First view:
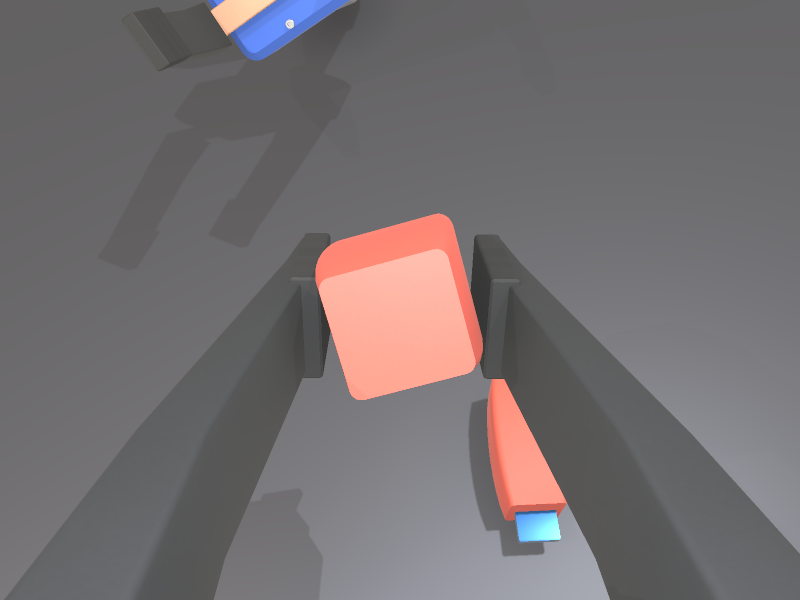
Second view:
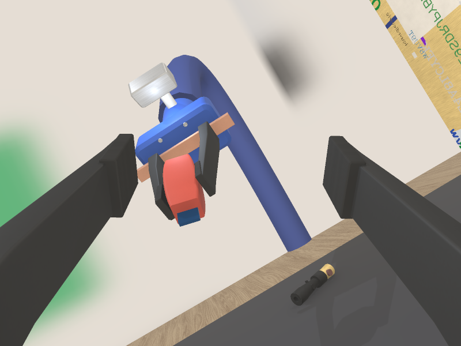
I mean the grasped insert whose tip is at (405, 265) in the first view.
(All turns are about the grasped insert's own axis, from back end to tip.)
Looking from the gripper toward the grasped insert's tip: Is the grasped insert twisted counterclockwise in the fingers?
yes
